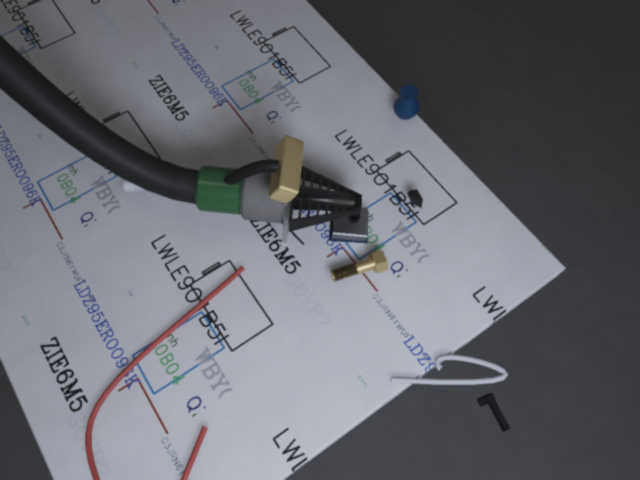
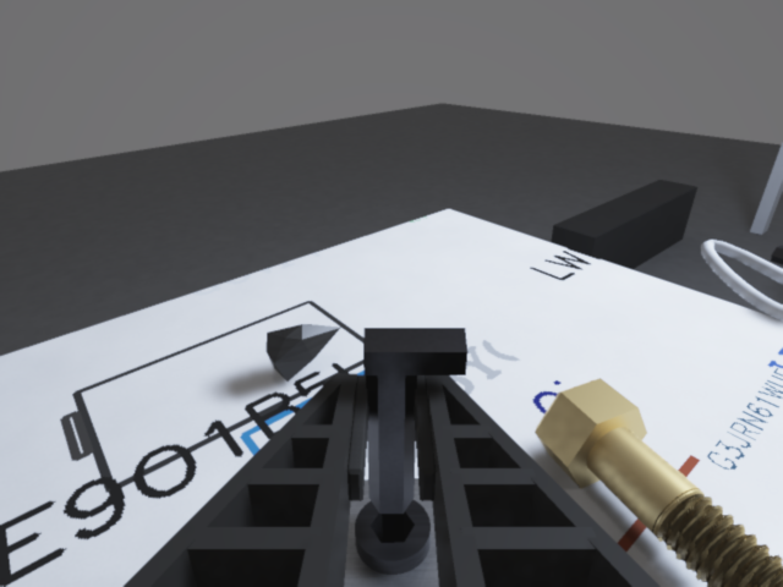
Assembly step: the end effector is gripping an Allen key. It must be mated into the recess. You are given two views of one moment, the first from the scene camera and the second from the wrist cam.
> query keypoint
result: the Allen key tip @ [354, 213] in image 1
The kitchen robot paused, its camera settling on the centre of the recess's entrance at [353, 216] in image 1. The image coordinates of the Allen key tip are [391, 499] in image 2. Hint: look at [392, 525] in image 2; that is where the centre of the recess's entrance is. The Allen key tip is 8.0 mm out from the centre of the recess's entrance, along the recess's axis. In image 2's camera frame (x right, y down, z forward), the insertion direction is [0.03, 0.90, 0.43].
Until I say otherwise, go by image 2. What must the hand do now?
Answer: It's lined up and straight, so push it straight in.

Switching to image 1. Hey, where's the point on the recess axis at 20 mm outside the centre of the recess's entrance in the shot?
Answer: [355, 208]

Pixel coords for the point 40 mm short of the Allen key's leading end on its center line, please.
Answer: [358, 197]

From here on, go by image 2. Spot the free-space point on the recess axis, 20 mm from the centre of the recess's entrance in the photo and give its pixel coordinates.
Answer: [389, 456]

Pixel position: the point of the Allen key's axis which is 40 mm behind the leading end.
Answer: [391, 336]

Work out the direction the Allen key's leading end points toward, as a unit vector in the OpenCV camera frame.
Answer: [0.00, 0.91, 0.42]

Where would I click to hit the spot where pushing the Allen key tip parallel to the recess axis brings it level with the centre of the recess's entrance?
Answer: [392, 525]

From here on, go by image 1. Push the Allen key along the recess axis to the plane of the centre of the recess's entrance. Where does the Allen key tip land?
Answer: [353, 216]
